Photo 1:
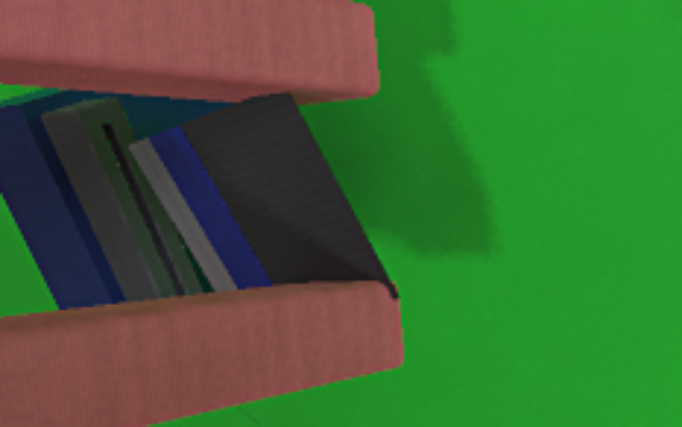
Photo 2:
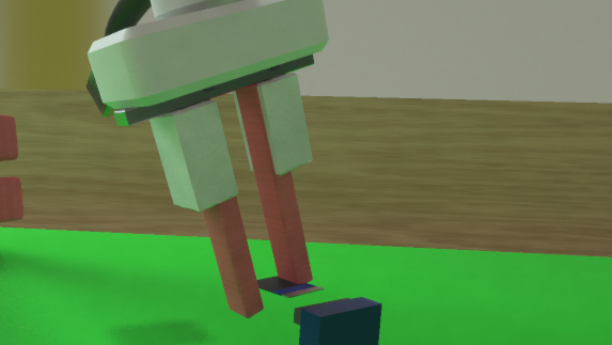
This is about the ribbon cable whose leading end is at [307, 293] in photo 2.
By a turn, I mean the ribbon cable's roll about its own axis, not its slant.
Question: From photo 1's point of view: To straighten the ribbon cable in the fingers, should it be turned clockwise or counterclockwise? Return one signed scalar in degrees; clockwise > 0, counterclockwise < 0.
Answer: 21
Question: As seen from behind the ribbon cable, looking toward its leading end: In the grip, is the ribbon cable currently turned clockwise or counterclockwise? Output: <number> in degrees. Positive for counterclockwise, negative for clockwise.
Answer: 21
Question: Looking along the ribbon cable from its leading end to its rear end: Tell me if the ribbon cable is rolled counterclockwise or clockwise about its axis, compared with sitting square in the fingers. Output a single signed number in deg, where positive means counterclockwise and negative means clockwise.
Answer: -21
